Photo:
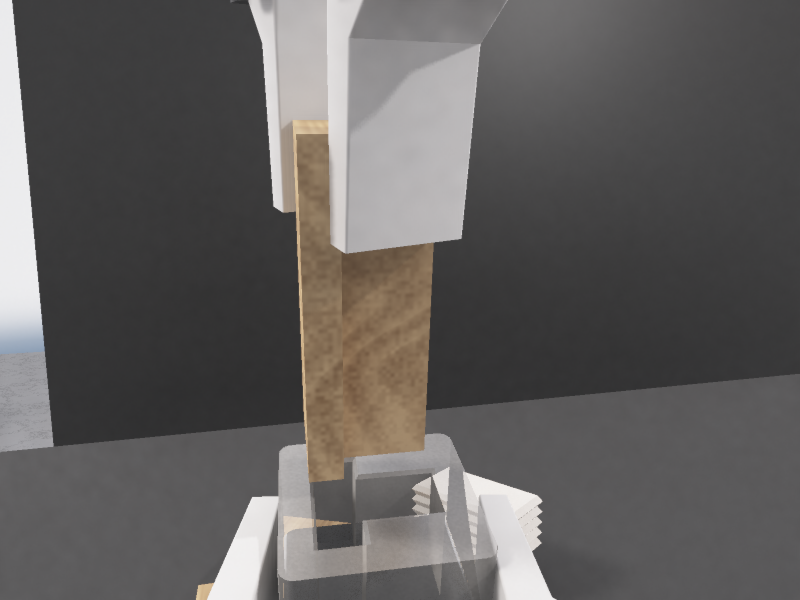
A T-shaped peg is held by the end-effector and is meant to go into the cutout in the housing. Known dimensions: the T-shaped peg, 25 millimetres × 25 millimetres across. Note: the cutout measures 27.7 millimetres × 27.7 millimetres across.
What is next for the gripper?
Move the T-shaped peg 3.2 mm right and 3.8 mm to the near side. Then slide it straight in.
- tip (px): (363, 440)
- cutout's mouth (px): (377, 494)
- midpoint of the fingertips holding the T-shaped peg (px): (359, 220)
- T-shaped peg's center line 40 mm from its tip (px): (363, 268)
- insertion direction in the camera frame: [-0.02, 0.93, 0.36]
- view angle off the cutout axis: 51°
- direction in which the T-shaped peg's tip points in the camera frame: [-0.02, 0.93, 0.36]
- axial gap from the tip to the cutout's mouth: 11.5 mm
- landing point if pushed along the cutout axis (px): (363, 483)
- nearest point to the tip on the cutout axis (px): (378, 451)
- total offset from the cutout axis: 5.0 mm
